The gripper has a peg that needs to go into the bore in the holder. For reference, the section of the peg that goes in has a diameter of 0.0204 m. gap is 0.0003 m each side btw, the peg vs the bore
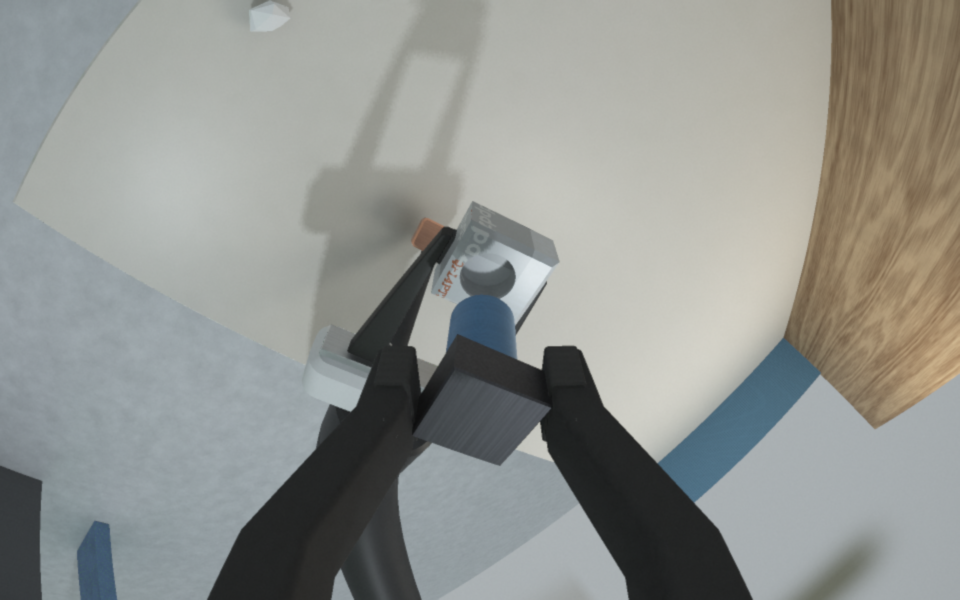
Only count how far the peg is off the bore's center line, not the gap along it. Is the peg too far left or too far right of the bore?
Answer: left

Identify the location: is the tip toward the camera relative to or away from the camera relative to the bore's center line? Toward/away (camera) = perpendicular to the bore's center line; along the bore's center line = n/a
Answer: Toward

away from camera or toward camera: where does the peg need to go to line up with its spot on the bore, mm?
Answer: away from camera, 1.7 mm

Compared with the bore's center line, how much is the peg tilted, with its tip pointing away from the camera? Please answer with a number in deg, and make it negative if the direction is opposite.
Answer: 4

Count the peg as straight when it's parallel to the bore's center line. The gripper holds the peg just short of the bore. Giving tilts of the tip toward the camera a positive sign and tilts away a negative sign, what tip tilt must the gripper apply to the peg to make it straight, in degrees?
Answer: +4°
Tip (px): [482, 322]
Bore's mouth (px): [487, 278]
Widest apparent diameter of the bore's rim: 56 px
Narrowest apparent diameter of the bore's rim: 48 px
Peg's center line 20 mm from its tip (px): [481, 362]
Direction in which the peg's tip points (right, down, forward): [0.02, -0.51, 0.86]
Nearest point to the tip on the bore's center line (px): [489, 326]
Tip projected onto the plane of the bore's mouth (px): [482, 274]
